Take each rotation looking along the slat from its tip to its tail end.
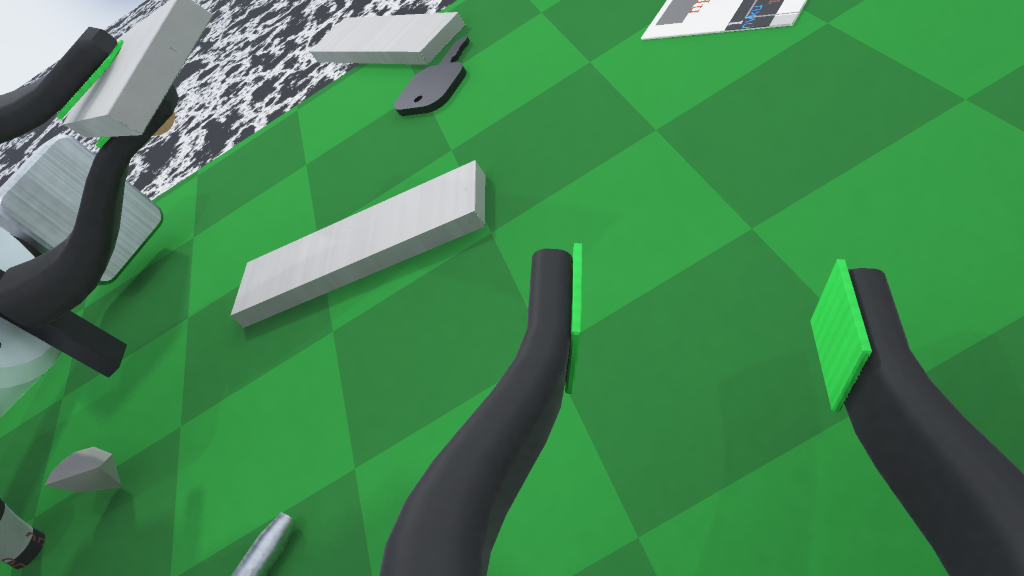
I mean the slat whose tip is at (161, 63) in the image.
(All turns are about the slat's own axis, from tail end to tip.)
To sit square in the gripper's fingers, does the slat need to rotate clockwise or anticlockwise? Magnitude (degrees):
clockwise, 8°
